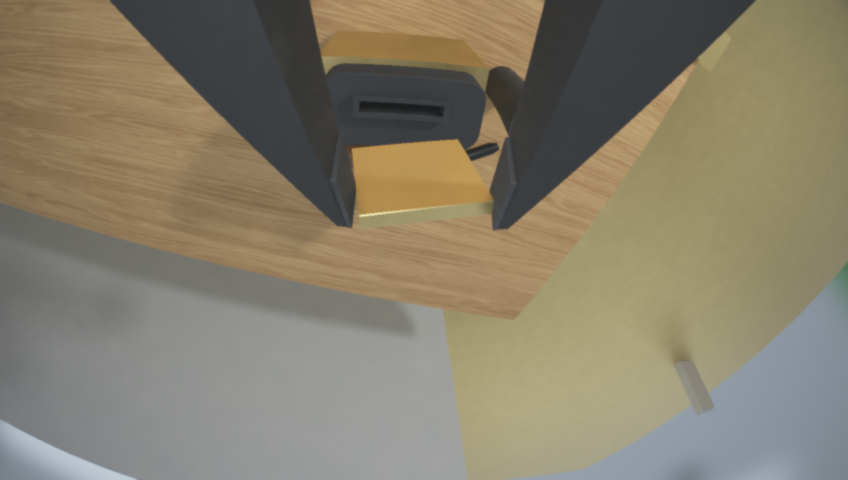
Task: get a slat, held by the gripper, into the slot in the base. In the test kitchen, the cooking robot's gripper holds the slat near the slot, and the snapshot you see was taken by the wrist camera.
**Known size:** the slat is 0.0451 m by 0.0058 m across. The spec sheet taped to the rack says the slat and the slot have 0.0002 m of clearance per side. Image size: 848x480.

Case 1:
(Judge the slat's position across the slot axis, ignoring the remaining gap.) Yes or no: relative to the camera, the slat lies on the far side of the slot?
No
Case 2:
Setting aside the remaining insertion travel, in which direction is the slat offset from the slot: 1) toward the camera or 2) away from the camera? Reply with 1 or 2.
1
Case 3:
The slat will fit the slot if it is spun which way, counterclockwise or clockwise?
clockwise
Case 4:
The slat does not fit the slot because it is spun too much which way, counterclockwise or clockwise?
counterclockwise
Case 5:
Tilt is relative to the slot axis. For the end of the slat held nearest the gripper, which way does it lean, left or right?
right
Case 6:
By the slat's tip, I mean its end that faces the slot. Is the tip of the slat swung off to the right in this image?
No.
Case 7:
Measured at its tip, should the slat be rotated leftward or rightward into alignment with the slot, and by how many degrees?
Rightward, 7°
